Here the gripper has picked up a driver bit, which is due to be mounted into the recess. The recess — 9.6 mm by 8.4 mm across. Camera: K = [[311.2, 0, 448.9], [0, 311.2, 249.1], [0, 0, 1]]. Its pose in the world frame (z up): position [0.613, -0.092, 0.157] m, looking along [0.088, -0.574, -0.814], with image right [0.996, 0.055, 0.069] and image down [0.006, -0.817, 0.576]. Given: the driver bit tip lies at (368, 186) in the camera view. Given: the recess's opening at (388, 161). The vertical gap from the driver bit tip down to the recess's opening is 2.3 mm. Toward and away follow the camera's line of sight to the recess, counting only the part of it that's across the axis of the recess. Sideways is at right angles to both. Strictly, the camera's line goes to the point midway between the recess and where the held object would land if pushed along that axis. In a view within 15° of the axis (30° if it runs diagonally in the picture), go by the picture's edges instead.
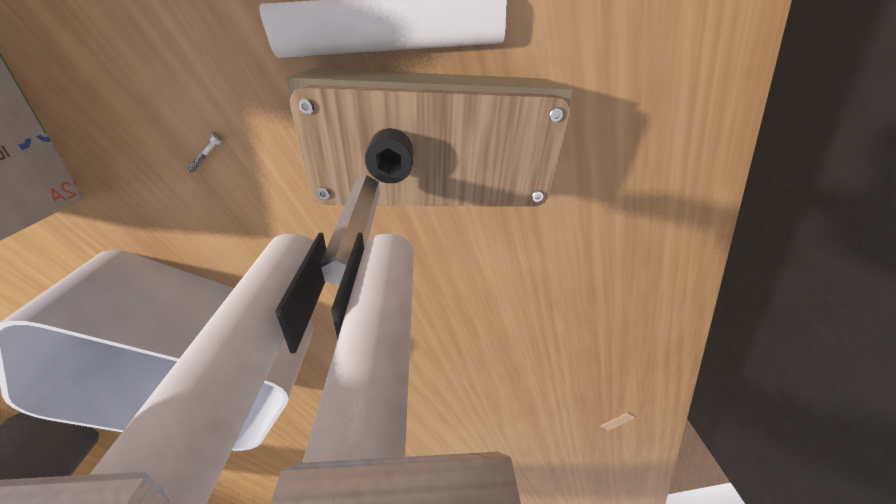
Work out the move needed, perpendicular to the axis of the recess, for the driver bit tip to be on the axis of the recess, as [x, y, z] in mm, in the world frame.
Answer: [7.5, 8.3, 0.0]

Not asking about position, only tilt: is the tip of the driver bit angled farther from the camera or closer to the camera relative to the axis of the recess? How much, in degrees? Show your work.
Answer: If it were straight, the driver bit would be seen about 26° from end-on
It's seen about 26° from end-on
Its tail end leans 26 - 26 = 0°
Final answer: 0°

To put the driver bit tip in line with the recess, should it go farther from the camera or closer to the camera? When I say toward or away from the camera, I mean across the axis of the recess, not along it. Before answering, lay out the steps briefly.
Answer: Tip at (368, 186), recess at (388, 161)
Gap along the axis ≈ 2.3 mm
Pushed straight in, it lands at (369, 183)
Its miss has a component of 27.5 px farther from the camera
Scale that way ≈ 2.66 px/mm
Offset = 27.5 / 2.66 = 10.3 mm
Final answer: Closer

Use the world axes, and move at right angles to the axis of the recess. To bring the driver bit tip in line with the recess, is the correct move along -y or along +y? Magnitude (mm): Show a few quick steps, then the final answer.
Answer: Move right ≈ 4.2 mm, along [0.94, -0.34, 0.00]
Move farther from the camera ≈ -10.4 mm, along [-0.34, -0.94, 0.00]
y: 4.2 × -0.34 + -10.4 × -0.94 = 8.3 mm
Final answer: +y, 8.3 mm

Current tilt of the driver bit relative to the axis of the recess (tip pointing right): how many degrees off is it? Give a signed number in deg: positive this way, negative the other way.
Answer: 0

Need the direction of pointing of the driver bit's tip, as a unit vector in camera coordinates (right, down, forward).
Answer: [-0.07, -0.58, 0.81]

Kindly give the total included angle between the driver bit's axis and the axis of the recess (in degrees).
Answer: 1°

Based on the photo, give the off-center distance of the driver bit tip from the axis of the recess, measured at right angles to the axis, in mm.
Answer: 11.2 mm
